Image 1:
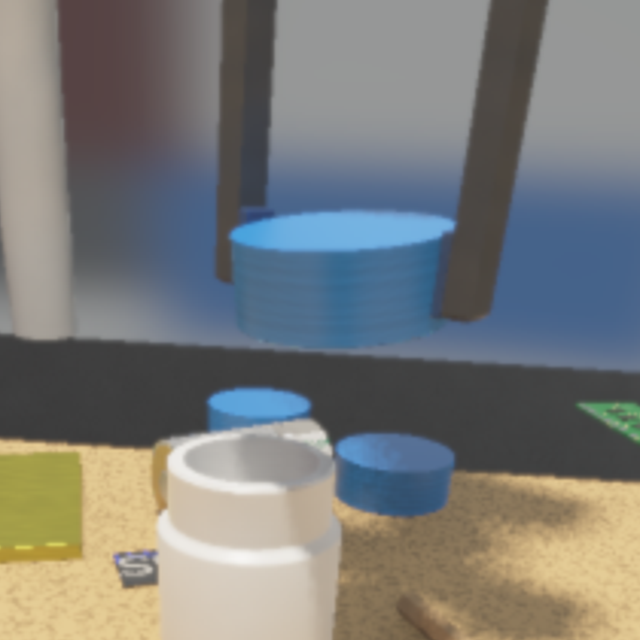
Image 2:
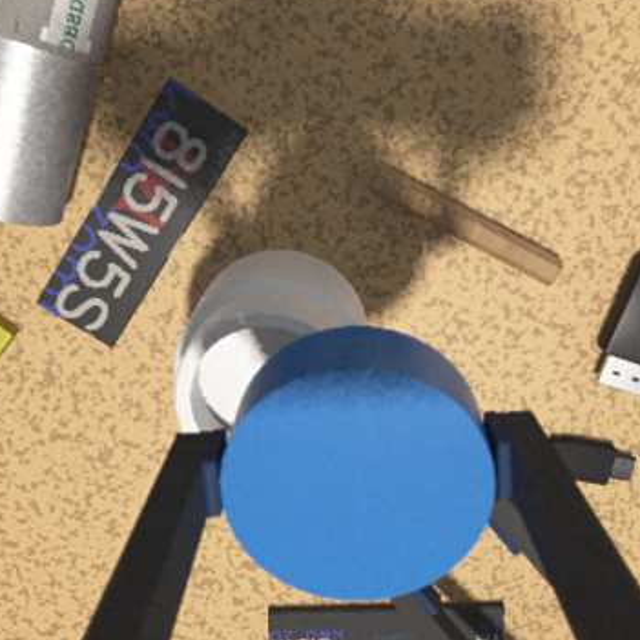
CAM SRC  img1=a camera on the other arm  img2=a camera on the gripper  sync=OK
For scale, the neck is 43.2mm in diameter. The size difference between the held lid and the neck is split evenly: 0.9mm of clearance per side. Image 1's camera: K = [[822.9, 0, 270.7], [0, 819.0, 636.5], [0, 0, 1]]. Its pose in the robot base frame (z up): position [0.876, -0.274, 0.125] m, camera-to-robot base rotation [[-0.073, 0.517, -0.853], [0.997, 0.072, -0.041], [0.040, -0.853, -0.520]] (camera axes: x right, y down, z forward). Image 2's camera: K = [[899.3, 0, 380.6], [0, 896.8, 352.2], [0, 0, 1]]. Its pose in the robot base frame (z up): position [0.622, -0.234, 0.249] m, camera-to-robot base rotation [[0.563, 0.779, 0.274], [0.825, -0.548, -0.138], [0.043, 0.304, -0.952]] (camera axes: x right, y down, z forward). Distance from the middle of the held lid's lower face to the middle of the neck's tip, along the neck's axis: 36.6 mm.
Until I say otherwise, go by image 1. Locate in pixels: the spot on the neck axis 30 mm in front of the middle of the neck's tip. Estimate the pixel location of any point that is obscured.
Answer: [255, 337]
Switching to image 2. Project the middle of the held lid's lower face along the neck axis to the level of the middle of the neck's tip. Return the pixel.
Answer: [355, 376]
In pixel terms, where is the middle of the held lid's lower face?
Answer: [358, 439]
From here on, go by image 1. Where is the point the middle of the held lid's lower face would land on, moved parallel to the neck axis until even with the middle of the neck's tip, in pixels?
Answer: [329, 473]
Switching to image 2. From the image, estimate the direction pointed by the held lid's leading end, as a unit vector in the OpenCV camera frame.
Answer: [-0.01, -0.40, 0.91]
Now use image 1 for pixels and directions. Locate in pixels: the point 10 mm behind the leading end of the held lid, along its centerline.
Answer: [342, 271]
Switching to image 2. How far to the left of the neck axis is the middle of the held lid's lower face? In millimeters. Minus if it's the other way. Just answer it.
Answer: -19.8
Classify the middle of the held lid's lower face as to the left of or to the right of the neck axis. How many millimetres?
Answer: 19.8 mm right
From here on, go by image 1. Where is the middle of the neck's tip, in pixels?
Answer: [251, 459]
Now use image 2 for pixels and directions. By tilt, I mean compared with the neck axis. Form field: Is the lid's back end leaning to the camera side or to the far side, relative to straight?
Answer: The back end leans 6° to the far side.
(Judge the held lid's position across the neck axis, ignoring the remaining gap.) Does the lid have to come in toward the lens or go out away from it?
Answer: out
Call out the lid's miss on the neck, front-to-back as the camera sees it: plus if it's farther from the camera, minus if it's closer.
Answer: -7.7 mm
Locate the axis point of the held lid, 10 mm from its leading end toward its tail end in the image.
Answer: [358, 466]
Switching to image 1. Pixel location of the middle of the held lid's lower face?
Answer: [341, 318]
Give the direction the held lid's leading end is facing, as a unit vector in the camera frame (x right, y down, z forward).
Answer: [0.05, 0.82, 0.58]
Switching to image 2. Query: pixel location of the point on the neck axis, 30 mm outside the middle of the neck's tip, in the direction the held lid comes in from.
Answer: [255, 453]
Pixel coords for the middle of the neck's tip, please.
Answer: [267, 400]
